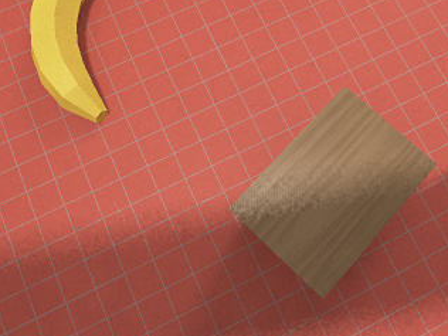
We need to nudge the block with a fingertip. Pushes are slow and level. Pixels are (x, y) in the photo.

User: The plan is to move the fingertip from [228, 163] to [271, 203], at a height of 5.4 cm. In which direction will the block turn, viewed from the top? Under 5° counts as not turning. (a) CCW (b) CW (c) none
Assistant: a
